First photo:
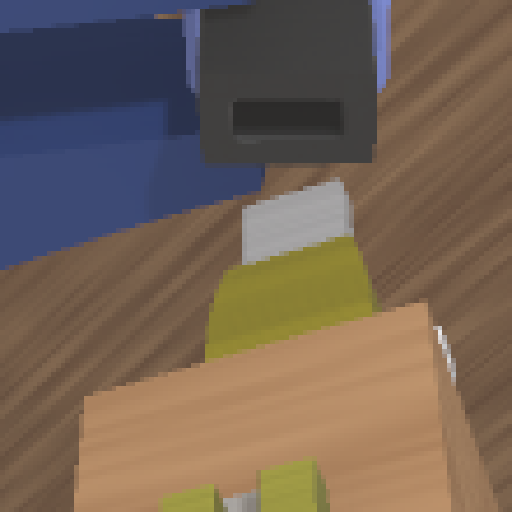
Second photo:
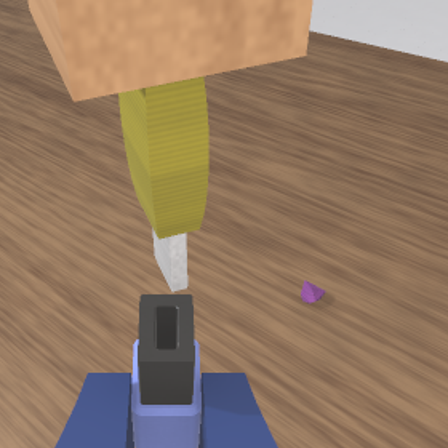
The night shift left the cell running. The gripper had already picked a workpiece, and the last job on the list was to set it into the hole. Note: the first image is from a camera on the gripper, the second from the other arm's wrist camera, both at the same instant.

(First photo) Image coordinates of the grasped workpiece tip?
(296, 204)

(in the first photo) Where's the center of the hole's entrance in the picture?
(287, 120)

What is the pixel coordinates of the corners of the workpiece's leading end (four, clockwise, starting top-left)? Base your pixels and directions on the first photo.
(244, 207), (339, 178), (348, 202), (254, 230)

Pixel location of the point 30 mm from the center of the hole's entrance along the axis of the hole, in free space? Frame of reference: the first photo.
(290, 373)

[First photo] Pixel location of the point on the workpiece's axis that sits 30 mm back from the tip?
(307, 468)

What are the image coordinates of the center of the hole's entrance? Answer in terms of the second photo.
(166, 326)

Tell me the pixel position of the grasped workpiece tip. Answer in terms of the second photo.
(171, 272)

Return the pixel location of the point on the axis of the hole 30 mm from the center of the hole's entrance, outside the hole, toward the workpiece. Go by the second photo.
(166, 140)

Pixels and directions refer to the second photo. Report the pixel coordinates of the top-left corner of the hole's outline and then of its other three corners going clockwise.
(155, 305), (177, 305), (178, 348), (154, 348)

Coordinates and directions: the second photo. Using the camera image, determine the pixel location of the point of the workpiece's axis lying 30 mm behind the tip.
(157, 38)

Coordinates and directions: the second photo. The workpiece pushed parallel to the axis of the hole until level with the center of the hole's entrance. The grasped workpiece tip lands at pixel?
(170, 323)

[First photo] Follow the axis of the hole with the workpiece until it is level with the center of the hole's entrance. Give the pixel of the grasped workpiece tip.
(295, 127)

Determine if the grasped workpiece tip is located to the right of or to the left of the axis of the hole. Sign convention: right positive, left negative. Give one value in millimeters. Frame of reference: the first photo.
0.6

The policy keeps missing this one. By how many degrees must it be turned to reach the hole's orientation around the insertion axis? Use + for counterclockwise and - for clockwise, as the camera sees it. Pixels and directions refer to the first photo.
-17.9°

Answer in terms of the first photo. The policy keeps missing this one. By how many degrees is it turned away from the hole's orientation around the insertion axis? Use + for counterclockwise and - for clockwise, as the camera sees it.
17.9°

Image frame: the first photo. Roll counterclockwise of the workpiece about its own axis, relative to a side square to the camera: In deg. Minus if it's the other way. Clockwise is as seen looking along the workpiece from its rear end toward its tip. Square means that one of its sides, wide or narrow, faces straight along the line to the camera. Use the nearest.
16.6

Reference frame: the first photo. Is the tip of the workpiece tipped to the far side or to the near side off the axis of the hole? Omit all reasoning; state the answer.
Far side

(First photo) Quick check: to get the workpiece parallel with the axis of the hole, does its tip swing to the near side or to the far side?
Near side

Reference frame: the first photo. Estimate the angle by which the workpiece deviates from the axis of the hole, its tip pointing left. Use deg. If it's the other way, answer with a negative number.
0.9

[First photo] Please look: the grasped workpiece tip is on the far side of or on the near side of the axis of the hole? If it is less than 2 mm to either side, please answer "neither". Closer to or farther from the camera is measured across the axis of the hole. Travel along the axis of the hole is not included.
neither

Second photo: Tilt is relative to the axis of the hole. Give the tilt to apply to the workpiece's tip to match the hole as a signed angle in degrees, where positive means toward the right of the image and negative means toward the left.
-2.9°

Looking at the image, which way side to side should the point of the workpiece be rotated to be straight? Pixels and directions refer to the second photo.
Left
